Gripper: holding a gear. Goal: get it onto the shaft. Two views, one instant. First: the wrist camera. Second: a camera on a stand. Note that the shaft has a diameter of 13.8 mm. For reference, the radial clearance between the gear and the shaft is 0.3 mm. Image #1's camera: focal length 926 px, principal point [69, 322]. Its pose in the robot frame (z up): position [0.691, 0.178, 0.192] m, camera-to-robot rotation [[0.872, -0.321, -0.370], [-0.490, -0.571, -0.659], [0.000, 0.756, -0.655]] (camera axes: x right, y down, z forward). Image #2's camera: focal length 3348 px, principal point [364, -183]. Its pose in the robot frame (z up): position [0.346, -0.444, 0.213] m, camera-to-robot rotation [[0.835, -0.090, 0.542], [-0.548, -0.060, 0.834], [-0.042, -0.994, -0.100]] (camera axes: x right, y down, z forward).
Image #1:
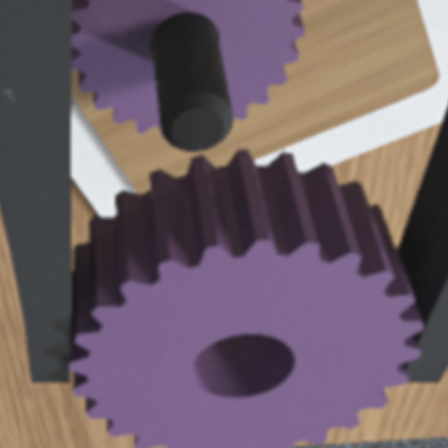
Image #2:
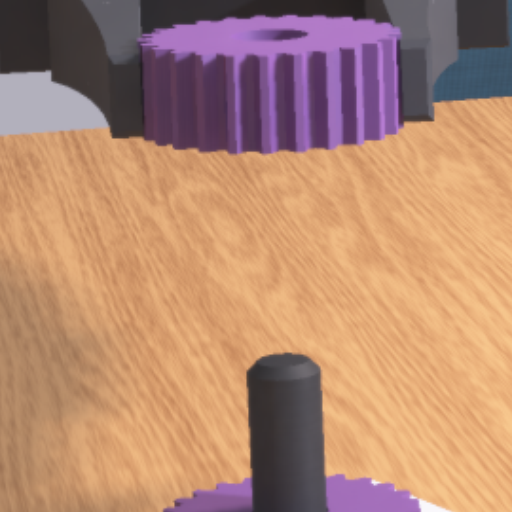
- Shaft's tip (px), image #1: [197, 129]
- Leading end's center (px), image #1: [227, 277]
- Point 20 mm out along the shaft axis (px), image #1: [208, 201]
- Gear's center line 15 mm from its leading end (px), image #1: [240, 353]
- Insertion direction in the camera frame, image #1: [0.00, -0.76, 0.65]
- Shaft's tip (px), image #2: [283, 360]
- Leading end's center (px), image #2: [272, 129]
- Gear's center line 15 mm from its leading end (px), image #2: [270, 49]
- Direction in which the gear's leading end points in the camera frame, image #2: [0.03, 1.00, 0.09]
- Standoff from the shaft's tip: 42.3 mm
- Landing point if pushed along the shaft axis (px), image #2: [282, 353]
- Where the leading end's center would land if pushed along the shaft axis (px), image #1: [201, 109]

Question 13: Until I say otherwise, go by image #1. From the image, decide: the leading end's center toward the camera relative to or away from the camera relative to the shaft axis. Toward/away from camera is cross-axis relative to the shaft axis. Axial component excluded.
Toward

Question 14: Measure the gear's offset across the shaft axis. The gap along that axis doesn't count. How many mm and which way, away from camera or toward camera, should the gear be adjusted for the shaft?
4.5 mm away from the camera.

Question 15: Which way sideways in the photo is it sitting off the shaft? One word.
right

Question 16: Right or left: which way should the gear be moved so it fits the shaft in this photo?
left
